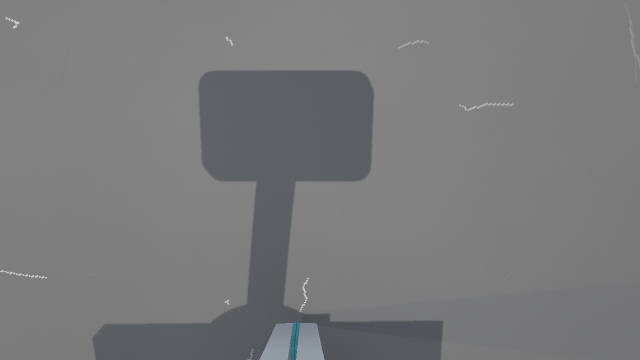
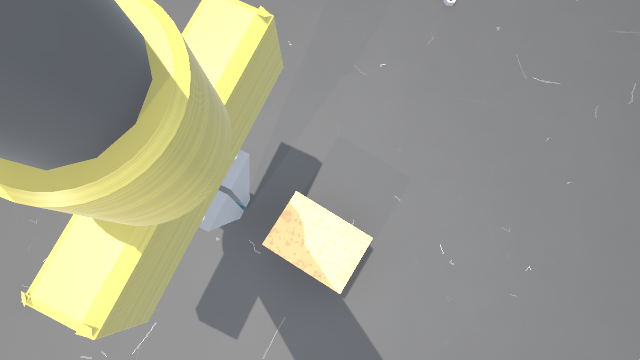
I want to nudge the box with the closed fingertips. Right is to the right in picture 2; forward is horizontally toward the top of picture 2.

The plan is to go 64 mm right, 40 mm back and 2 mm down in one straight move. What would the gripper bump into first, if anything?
The box
